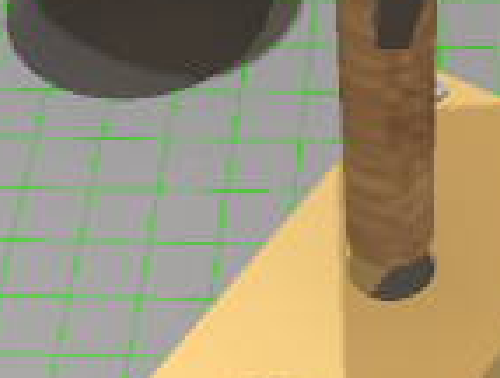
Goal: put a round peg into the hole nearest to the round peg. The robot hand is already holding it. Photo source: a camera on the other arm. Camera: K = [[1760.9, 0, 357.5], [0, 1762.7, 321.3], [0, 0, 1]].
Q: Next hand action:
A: It's lined up and straight, so guide it straight in.

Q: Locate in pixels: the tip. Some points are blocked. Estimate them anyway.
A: x=389, y=239

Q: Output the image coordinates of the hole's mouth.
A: x=391, y=265

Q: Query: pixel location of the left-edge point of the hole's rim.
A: x=347, y=267

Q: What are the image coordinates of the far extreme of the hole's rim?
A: x=389, y=231

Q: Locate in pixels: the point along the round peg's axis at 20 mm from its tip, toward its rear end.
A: x=388, y=159

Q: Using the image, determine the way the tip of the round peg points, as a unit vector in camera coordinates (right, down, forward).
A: [0.03, 0.58, 0.82]

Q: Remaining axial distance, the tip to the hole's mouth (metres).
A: 0.007 m

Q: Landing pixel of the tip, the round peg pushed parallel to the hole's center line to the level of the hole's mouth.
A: x=391, y=265

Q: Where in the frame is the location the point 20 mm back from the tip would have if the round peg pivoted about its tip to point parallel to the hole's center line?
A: x=385, y=157
